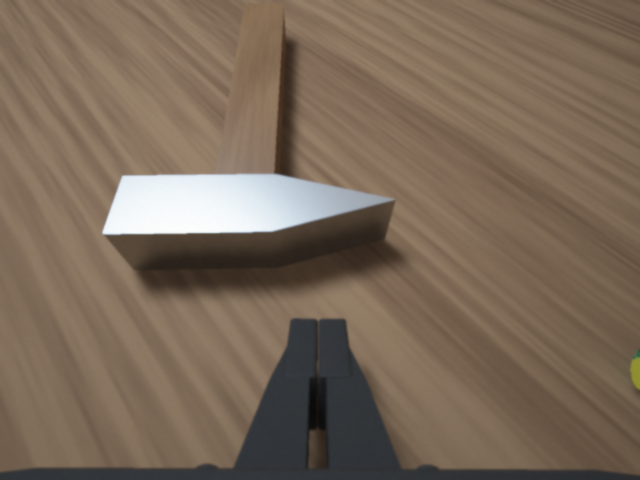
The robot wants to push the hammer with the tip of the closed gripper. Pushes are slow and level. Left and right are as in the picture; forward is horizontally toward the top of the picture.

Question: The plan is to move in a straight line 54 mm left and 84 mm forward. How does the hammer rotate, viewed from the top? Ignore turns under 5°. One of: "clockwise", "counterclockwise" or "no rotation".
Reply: no rotation

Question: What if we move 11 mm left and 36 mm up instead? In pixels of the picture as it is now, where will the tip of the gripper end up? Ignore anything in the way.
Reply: (272, 295)

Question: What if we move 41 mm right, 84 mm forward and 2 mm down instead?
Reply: (409, 159)

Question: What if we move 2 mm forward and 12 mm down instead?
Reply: (318, 348)
